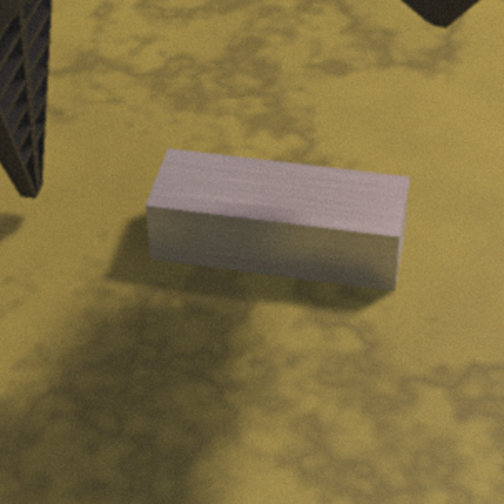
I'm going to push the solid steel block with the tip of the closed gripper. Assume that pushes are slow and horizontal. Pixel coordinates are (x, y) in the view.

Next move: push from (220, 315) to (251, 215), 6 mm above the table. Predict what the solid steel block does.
It slides, and turns clockwise by about 35° (seen from above).
